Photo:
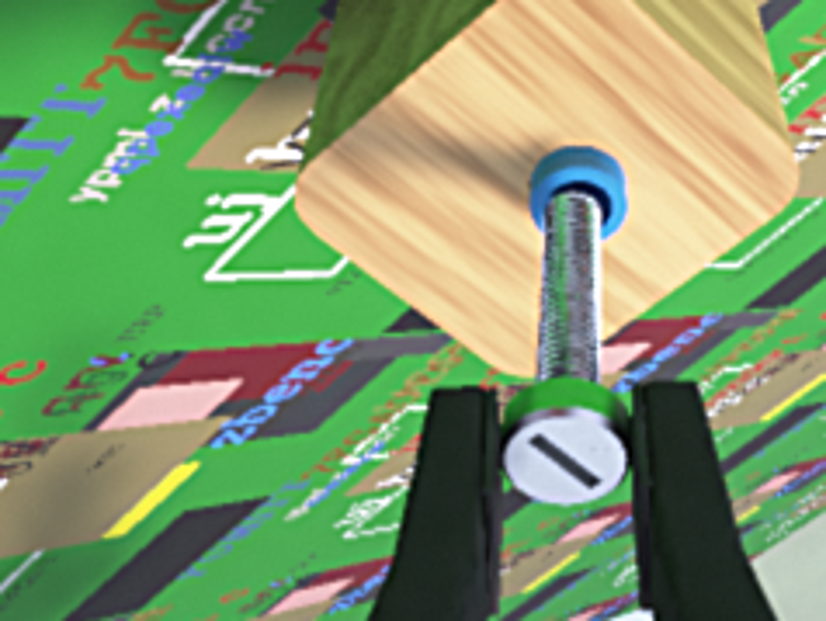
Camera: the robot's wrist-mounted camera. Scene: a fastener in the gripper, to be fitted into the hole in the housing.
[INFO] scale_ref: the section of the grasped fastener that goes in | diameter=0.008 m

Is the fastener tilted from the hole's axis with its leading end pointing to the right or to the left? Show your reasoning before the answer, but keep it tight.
Leading end at (572, 213)
30 mm back along its center line: (568, 362)
If it were straight, that would be at (577, 363)
The difference has a component of 9.3 px to the left
At about 8.2 px/mm, that's 9.3 / 8.2 = 1.1 mm
Its back end leans asin(1.1 / 30) = 2° that way, so its leading end points to the right
Answer: Right
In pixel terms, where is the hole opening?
(579, 207)
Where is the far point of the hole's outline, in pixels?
(579, 234)
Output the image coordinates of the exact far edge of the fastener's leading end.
(573, 235)
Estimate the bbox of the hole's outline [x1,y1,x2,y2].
[545, 180, 612, 234]
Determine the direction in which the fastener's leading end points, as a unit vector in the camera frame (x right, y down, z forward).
[0.01, -0.51, 0.86]
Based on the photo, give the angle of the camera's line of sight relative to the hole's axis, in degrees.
37 deg
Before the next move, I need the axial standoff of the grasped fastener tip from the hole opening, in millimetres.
1.5 mm
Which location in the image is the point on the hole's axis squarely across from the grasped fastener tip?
(579, 214)
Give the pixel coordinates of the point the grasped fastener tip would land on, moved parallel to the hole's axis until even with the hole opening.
(572, 207)
